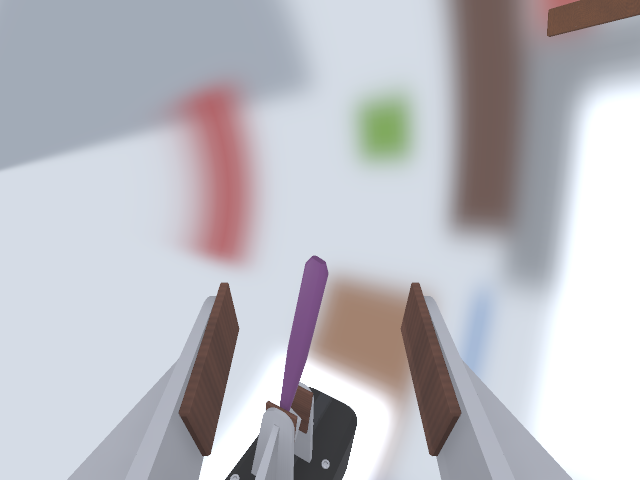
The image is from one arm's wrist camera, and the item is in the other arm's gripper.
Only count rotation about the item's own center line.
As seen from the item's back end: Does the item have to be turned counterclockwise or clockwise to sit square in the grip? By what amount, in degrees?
16° clockwise
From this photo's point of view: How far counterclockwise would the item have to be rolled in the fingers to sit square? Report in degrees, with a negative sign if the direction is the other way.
16
